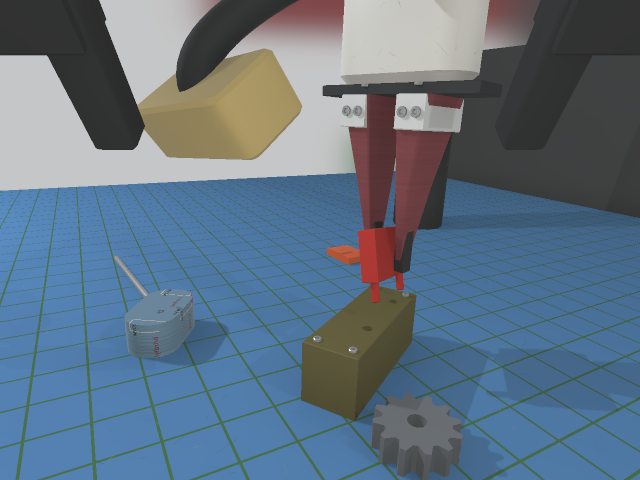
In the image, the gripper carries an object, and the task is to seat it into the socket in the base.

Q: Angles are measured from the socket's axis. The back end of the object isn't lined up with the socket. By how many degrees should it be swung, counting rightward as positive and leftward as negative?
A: +9°

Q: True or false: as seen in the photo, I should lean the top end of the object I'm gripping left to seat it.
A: False

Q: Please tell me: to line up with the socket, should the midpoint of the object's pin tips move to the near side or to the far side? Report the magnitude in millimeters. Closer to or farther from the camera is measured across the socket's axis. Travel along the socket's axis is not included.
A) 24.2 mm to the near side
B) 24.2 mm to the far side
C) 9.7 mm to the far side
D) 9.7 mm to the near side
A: D

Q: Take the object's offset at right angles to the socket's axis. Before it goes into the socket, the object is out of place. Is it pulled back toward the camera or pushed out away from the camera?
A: Pushed out

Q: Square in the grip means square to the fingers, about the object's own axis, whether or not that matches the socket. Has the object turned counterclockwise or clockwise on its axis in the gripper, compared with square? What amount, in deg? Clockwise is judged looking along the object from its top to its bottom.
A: 16° counterclockwise

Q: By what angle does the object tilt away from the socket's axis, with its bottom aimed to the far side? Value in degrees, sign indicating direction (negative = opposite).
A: -14

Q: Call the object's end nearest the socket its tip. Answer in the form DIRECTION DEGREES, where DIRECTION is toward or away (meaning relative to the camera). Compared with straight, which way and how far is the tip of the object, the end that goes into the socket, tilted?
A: toward 14

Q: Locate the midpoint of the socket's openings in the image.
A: (381, 314)

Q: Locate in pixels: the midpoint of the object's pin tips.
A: (389, 295)

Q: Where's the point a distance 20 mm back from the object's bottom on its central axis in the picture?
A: (386, 261)

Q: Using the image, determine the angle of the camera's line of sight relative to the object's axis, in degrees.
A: 80

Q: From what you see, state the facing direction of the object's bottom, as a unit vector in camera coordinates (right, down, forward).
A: [0.08, 1.00, 0.05]

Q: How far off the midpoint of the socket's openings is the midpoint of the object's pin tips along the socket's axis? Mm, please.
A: 7.7 mm

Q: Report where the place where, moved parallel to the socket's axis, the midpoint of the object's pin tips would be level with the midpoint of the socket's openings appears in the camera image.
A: (388, 307)
